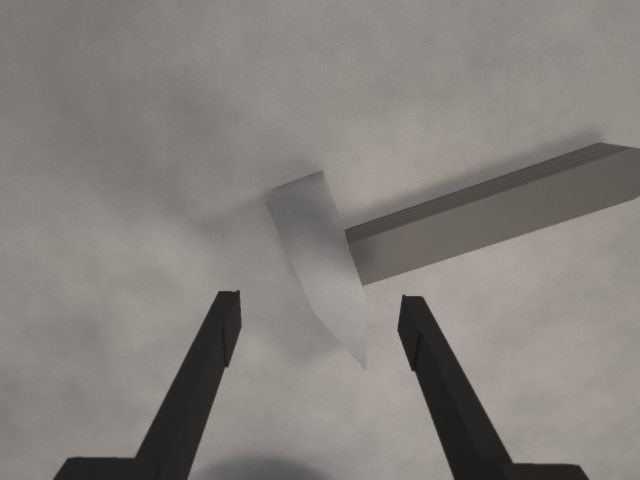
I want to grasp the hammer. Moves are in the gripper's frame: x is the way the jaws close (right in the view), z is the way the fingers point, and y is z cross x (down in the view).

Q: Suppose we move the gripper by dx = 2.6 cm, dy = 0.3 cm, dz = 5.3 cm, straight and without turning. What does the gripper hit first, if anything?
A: The hammer
